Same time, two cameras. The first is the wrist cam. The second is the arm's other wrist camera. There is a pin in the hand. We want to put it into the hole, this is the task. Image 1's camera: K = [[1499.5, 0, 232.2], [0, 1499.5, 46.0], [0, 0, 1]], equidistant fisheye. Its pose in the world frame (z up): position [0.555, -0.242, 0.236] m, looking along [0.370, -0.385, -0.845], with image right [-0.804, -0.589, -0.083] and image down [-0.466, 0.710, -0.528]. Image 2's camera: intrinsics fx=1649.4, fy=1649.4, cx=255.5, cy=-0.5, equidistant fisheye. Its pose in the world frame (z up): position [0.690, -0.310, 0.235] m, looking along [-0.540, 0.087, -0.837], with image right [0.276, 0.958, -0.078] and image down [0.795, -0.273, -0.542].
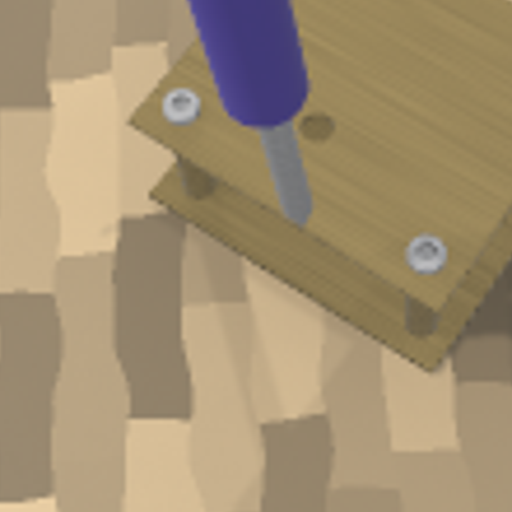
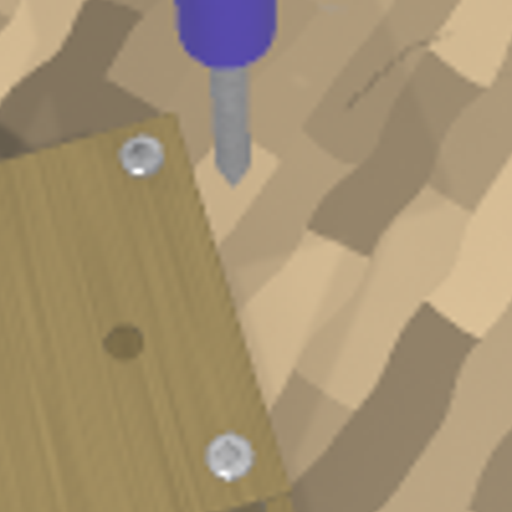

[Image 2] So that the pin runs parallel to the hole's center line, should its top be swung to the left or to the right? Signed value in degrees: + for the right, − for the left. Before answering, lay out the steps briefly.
Leading end at (234, 184)
30 mm back along its center line: (227, 53)
If it were straight, that would be at (206, 48)
The difference has a component of 18.6 px to the right
At about 10.25 px/mm, that's 18.6 / 10.25 = 1.8 mm
Its top leans asin(1.8 / 30) = 3° that way, so its leading end points to the left
=> -3

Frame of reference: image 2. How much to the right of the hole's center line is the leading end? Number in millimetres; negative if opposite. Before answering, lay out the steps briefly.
Leading end at (234, 184), hole at (124, 342)
Gap along the axis ≈ 11.4 mm
Pushed straight in, it lands at (242, 227)
Its miss has a component of 146.4 px to the right
Scale that way ≈ 8.49 px/mm
Offset = 146.4 / 8.49 = 17.2 mm
=> 17.2

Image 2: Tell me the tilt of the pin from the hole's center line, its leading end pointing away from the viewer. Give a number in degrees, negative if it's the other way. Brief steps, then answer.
If it were straight, the pin would be seen about 27° from end-on
It's seen about 25° from end-on
Its top leans 27 - 25 = 2° toward the viewer, so its leading end points away from the viewer
=> 2

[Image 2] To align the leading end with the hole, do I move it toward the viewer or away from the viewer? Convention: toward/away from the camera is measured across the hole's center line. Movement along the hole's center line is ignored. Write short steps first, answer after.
Image 2: leading end at (234, 184), hole at (124, 342)
Image 1: leading end at (302, 224), hole at (317, 127)
Let g be the gap along the axis, d the offset away from image 2's camera, and s the offset to the right in image 2
s ≈ 17.2 mm
In image 2 it looks 11.7 mm out along the axis: 0.39 g + 0.92 d - 0.11 s = 11.7
In image 1 it looks -11.8 mm out along the axis: 0.48 g - 0.54 d - 0.69 s = -11.8
Solving: g = 11.3 mm, d = 10.0 mm
=> Toward
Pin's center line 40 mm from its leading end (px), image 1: (258, 65)
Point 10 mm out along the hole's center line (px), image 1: (314, 90)
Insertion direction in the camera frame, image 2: [0.08, 0.54, 0.84]
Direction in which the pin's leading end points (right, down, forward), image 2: [0.01, 0.52, 0.85]
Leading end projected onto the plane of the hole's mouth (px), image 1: (306, 261)

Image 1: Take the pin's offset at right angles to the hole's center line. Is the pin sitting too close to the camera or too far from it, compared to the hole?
Too close

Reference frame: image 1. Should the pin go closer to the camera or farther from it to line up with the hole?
Farther

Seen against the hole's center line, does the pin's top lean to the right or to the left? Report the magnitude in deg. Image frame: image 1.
Left, 4 deg

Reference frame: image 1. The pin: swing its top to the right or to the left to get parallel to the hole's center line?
Right
